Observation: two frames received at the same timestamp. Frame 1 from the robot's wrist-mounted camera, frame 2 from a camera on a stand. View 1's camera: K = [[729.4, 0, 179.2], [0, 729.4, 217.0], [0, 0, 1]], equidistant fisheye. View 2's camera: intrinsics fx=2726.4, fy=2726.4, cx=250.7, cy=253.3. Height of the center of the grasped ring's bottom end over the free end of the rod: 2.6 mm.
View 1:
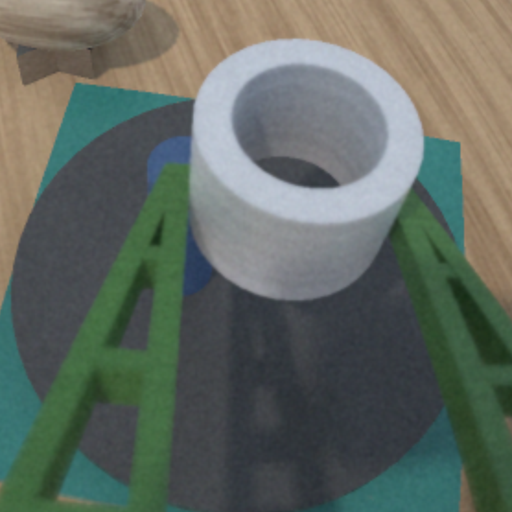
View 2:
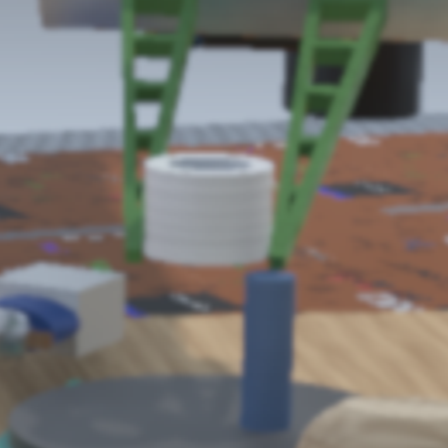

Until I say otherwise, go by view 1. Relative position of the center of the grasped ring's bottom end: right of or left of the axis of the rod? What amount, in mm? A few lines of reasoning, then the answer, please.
Leading end at (287, 211), rod at (184, 166)
Gap along the axis ≈ 2.6 mm
Pushed straight on, it lands at (284, 220)
Its miss has a component of 106.6 px right
Scale that way ≈ 6.55 px/mm
Offset = 106.6 / 6.55 = 16.3 mm
Answer: 16.3 mm right

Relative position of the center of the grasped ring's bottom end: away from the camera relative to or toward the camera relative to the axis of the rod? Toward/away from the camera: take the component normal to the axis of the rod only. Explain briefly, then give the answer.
View 1: leading end at (287, 211), rod at (184, 166)
View 2: leading end at (207, 253), rod at (270, 275)
Let g be the gap along the axis, d the offset away from view 1's camera, and s the offset to the right in view 1
s ≈ 16.3 mm
In view 1 it looks -6.1 mm out along the axis: 0.58 g + 0.81 d - 0.1 s = -6.1
In view 2 it looks 4.6 mm out along the axis: 0.98 g - 0.2 d + 0.04 s = 4.6
Solving: g = 2.5 mm, d = -7.3 mm
Answer: toward
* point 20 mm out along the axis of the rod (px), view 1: (187, 80)
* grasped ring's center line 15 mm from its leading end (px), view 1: (303, 150)
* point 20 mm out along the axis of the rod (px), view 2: (273, 188)
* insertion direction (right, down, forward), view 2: [-0.03, 0.98, 0.19]
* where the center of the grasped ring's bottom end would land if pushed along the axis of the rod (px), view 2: (207, 264)
